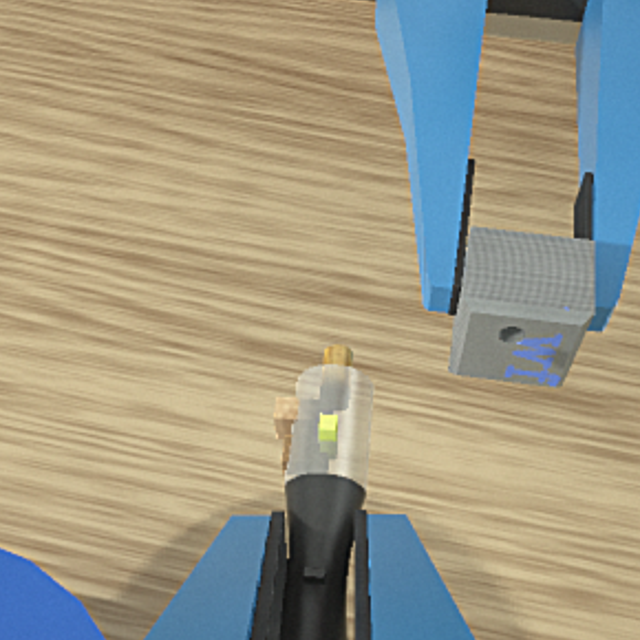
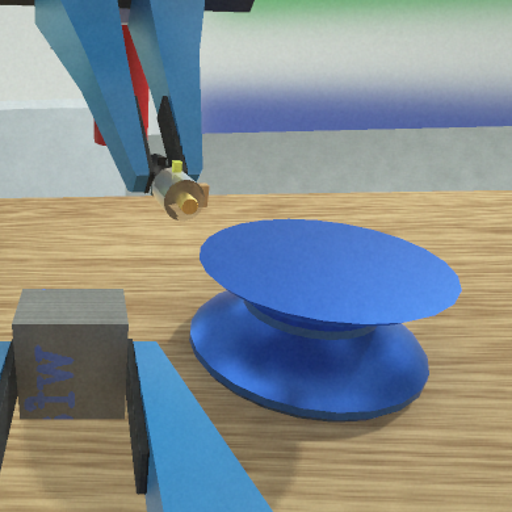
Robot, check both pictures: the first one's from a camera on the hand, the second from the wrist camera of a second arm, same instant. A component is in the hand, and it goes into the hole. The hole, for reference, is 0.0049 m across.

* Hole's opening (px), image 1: (512, 335)
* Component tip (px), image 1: (338, 352)
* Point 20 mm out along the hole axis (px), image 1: (505, 430)
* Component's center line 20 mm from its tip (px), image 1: (327, 472)
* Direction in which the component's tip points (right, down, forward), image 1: [0.07, -0.87, 0.49]
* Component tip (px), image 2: (190, 206)
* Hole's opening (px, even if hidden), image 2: (80, 312)
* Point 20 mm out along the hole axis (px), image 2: (81, 279)
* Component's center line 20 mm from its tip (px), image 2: (172, 188)
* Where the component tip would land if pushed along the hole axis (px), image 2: (208, 232)
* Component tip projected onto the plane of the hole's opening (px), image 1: (360, 241)
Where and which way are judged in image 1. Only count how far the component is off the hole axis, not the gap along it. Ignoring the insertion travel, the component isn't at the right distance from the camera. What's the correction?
Move it farther from the camera.
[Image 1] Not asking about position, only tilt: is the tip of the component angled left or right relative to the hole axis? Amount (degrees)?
Left, 4°
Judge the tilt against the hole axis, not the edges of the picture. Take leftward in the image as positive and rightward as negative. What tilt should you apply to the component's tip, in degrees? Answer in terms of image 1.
-4°
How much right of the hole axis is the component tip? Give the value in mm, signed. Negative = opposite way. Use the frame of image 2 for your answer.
32.3
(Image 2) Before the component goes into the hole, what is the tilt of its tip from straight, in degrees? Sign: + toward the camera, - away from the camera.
-2°
